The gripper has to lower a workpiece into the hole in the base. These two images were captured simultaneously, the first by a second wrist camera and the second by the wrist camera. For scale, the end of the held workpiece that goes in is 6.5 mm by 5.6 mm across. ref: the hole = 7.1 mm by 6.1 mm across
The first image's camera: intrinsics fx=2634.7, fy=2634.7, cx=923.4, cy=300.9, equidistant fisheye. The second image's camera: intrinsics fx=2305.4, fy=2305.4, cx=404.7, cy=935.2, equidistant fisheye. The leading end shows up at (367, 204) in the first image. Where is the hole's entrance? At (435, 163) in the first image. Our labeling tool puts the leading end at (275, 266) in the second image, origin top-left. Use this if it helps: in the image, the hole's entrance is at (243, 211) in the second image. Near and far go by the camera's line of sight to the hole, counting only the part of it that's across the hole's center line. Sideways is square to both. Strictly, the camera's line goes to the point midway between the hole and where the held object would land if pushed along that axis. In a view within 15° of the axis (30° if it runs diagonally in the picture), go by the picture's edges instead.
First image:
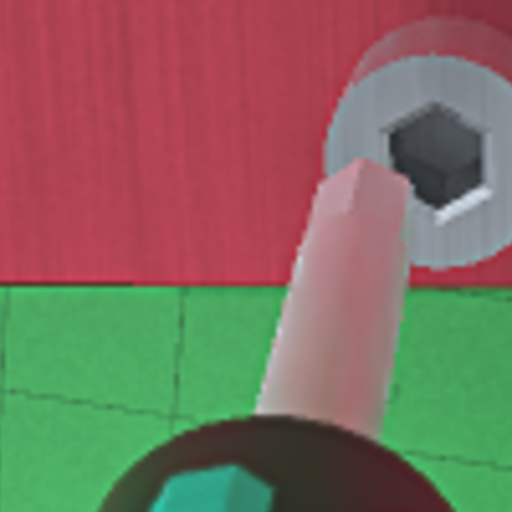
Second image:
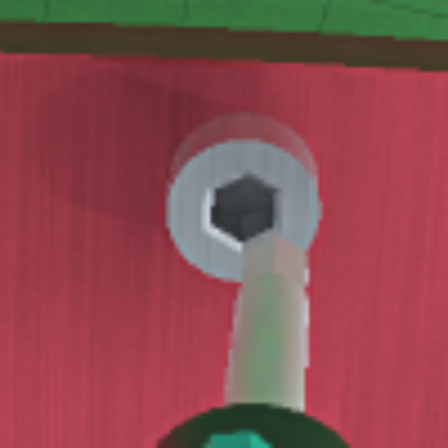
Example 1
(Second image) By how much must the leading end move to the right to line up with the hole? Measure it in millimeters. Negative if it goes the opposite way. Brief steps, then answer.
Leading end at (275, 266), hole at (243, 211)
Gap along the axis ≈ 11.2 mm
Pushed straight in, it lands at (274, 225)
Its miss has a component of 30.6 px to the right
Scale that way ≈ 10.4 px/mm
Offset = 30.6 / 10.4 = 2.9 mm
=> -2.9
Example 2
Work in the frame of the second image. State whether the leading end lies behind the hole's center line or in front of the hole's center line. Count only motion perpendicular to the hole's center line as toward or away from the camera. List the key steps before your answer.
The second image: leading end at (275, 266), hole at (243, 211)
The first image: leading end at (367, 204), hole at (435, 163)
Let g be the gap along the axis, d the offset away from the second image's camera, and s the offset to the right in the second image
s ≈ 2.9 mm
In the second image it looks 5.1 mm out along the axis: 0.34 g + 0.94 d - 0.02 s = 5.1
In the first image it looks 3.6 mm out along the axis: 0.35 g - 0.87 d + 0.36 s = 3.6
Solving: g = 11.0 mm, d = 1.5 mm
=> behind
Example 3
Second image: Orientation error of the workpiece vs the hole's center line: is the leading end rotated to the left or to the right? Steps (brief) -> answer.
Leading end at (275, 266)
30 mm back along its center line: (263, 399)
If it were straight, that would be at (280, 400)
The difference has a component of 17.2 px to the left
At about 12.41 px/mm, that's 17.2 / 12.41 = 1.4 mm
Its back end leans asin(1.4 / 30) = 3° that way, so its leading end points to the right
=> right
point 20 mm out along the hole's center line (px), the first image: (401, 277)
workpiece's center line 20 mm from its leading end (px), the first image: (338, 332)
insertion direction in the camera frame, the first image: [-0.07, -0.38, 0.92]
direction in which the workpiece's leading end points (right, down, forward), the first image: [-0.12, -0.38, 0.92]
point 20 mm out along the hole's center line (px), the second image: (243, 287)
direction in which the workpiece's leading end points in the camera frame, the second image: [-0.02, -0.61, 0.79]
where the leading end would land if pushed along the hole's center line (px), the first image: (388, 145)
